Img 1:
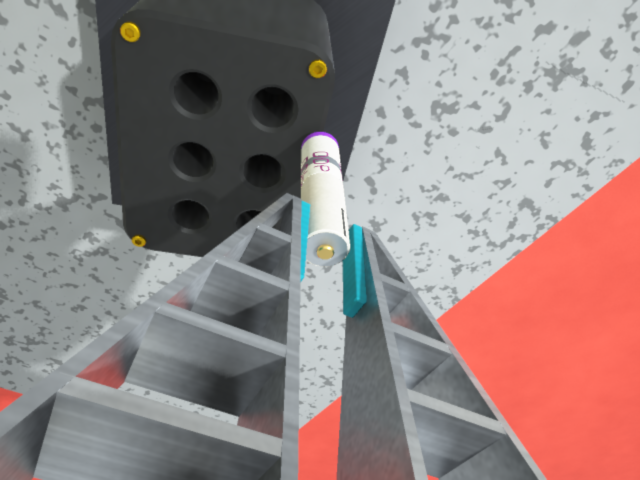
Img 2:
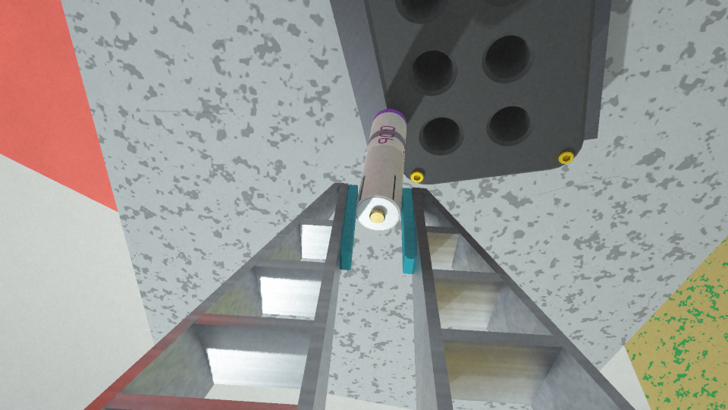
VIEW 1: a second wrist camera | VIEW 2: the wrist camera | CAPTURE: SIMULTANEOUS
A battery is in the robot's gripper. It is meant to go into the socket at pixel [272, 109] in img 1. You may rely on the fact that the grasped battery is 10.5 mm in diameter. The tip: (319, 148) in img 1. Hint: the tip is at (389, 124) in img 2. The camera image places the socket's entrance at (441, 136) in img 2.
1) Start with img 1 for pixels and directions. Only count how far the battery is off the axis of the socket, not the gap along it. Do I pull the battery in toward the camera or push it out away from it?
Pull it in toward the camera, 10.2 mm.

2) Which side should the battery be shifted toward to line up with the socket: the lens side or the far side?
the lens side
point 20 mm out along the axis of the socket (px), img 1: (268, 144)
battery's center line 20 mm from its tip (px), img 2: (385, 158)
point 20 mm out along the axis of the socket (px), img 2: (443, 171)
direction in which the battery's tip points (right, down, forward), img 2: [0.11, -0.61, 0.78]
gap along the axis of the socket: 2.1 mm
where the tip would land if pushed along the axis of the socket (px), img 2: (390, 120)
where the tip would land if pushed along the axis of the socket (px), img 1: (319, 144)
